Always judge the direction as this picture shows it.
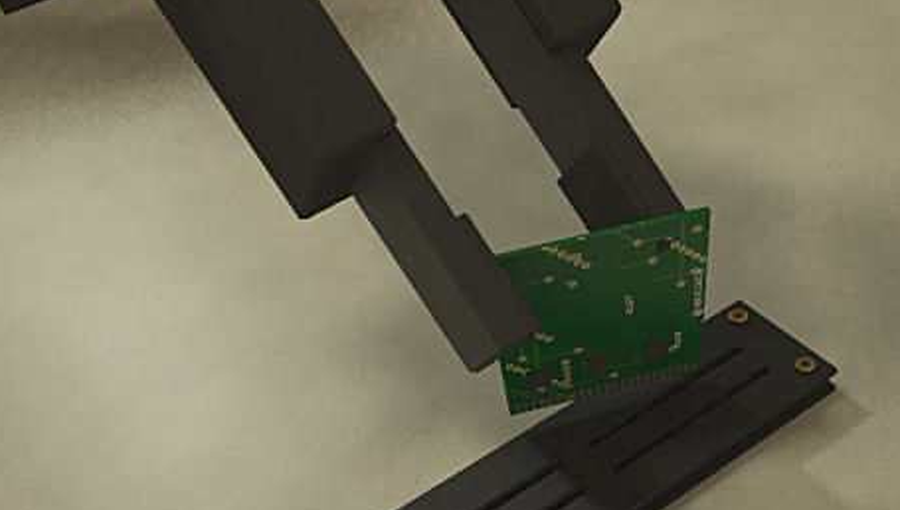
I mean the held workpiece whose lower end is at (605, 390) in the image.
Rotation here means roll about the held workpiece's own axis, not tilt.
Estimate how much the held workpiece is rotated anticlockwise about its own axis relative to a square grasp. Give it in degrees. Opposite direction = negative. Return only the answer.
-26
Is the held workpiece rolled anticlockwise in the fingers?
no
